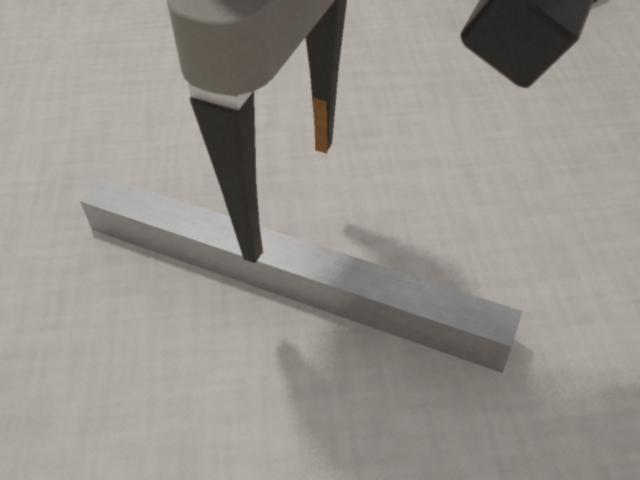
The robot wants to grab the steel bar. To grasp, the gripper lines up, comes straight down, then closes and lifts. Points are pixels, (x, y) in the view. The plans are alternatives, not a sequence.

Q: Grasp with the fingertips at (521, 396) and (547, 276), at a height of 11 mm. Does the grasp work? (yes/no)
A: no

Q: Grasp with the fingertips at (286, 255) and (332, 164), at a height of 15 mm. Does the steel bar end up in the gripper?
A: No

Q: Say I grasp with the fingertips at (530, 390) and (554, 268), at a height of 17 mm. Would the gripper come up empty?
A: Yes

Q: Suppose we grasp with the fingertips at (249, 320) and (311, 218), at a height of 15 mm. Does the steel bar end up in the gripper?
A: Yes

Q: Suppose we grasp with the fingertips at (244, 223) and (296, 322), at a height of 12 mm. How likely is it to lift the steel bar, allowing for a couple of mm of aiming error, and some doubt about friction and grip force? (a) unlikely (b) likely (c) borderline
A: a

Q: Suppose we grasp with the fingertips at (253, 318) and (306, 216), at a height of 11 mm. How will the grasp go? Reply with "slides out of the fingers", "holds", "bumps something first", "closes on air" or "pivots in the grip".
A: holds

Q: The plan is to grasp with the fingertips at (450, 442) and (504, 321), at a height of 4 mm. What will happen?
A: It swings in the fingers, since they grip too far from its center of mass.

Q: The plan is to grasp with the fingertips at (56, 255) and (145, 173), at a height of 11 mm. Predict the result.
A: It swings in the fingers, since they grip too far from its center of mass.
